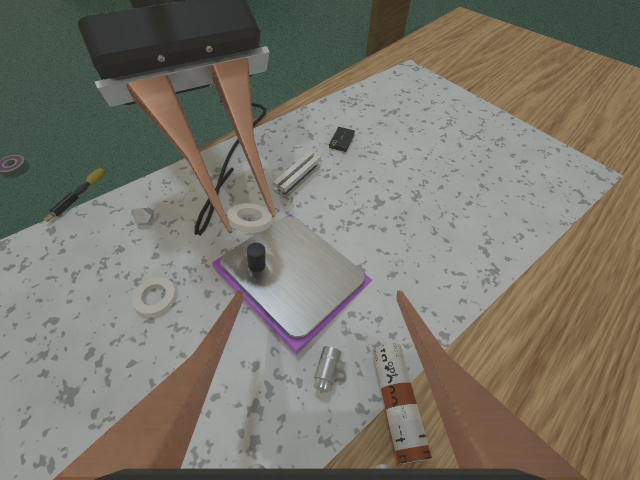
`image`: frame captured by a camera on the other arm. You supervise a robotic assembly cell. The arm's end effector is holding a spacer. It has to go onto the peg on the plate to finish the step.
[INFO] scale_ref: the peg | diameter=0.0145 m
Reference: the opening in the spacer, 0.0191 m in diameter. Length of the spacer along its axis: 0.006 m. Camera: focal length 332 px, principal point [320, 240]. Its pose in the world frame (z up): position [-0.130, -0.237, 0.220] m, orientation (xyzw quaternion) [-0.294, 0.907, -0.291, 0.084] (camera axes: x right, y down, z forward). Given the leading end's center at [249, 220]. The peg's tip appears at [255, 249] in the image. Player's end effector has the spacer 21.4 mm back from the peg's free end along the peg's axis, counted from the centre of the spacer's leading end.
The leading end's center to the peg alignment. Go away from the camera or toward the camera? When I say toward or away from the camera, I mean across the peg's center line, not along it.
Toward
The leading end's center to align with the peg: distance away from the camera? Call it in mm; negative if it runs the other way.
-11
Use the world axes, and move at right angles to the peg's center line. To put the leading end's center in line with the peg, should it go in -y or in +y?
+y
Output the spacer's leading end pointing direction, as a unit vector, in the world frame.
[-0.07, 0.36, -0.93]
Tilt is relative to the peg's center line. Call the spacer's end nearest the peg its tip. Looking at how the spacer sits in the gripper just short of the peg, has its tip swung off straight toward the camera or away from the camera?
Its tip has swung 14° toward the camera.
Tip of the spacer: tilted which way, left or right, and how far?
6° to the left
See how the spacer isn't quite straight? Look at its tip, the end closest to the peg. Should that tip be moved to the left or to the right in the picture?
Right
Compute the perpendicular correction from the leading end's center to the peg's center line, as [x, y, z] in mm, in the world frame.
[-10.5, 5.7, 0.5]
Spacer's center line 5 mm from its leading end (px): [249, 215]
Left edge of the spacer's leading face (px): [227, 220]
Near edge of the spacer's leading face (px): [251, 233]
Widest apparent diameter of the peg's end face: 19 px
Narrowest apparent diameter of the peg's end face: 14 px
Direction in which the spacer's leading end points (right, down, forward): [-0.17, 0.81, 0.57]
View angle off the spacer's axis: 57°
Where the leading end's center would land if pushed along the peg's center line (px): [251, 238]
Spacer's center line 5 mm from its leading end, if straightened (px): [249, 216]
